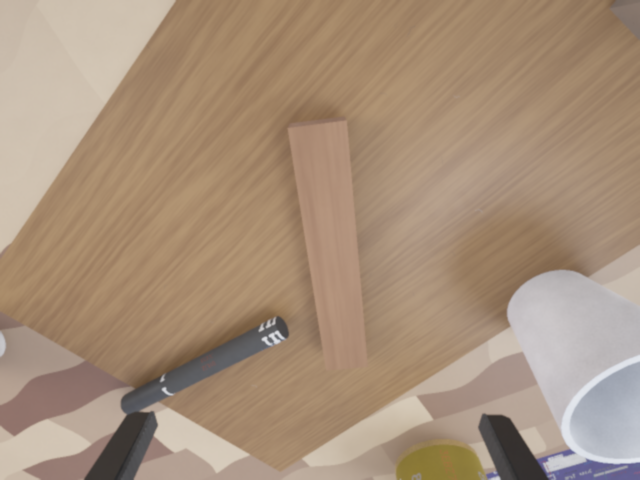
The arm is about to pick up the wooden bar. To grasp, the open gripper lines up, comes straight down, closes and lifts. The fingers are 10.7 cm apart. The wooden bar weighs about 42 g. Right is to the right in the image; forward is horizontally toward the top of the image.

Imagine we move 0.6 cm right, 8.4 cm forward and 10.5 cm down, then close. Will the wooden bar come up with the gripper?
No
